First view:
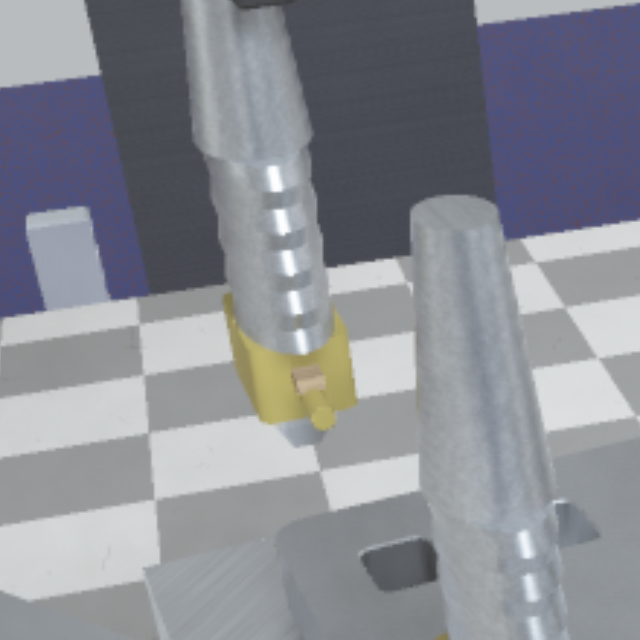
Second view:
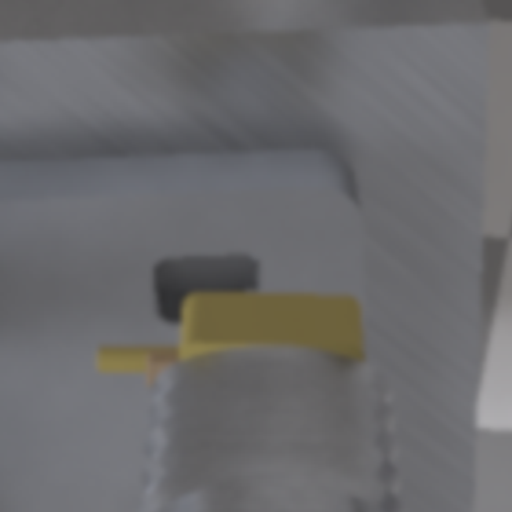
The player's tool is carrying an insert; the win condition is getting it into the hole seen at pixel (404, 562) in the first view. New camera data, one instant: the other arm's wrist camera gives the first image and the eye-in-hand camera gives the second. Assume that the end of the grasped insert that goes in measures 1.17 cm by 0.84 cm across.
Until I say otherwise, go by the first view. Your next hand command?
Swing the insert's back end 2 deg to the far side, pivoting on its leading end. Move the insert 11 mm right and 6 mm to the near side. Then slide it straight in.
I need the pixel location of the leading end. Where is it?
(304, 437)
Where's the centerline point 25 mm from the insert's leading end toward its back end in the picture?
(274, 260)
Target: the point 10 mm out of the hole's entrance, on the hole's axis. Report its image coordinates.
(394, 498)
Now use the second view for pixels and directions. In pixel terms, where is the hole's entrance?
(208, 291)
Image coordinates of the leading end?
(272, 303)
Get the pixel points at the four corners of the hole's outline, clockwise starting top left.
(155, 260), (257, 256), (259, 320), (159, 325)
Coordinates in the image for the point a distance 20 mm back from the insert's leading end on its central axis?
(271, 403)
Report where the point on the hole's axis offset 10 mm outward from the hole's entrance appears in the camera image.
(208, 333)
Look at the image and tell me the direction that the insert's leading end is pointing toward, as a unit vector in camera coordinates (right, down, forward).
[0.00, -0.44, 0.90]
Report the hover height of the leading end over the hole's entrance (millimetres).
18
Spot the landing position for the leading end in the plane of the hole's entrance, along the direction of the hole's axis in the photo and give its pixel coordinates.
(267, 227)
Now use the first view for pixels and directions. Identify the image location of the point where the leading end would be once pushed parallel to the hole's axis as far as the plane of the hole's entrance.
(325, 553)
